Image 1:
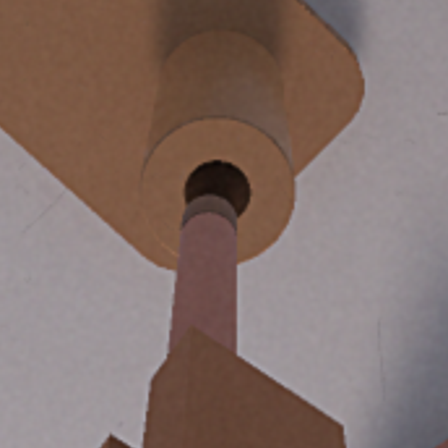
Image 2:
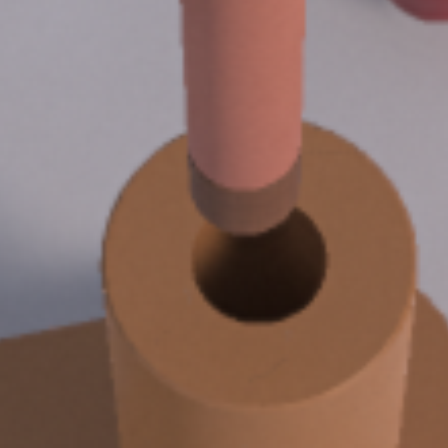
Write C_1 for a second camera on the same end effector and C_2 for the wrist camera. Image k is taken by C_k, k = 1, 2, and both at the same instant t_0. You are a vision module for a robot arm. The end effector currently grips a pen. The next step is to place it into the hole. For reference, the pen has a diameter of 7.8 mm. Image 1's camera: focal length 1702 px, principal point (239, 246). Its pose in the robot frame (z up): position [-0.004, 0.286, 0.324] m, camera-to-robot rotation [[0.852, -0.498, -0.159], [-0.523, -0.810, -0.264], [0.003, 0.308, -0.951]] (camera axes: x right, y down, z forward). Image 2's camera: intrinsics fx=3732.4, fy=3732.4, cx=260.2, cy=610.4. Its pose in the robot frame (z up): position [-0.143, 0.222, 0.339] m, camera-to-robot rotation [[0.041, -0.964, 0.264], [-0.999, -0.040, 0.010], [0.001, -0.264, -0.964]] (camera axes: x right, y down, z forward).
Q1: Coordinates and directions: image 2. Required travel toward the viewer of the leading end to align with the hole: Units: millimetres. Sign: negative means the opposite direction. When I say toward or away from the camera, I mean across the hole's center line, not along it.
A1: 0
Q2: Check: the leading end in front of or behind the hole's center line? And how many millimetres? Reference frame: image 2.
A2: 0 mm
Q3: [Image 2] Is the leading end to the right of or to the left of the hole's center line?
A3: left
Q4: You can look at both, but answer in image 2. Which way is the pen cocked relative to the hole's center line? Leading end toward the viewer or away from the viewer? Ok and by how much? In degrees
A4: away, 0.2 degrees
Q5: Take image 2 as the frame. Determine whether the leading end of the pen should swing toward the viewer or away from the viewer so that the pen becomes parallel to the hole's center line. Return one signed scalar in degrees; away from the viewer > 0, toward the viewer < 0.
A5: -0.2
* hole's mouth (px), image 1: (217, 192)
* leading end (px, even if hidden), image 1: (209, 219)
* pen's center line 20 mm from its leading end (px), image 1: (207, 264)
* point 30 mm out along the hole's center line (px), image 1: (215, 255)
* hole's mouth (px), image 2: (259, 260)
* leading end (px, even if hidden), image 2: (244, 187)
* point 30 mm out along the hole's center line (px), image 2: (259, 101)
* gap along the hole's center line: 16 mm
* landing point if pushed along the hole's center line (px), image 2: (245, 266)
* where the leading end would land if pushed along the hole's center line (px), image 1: (211, 189)
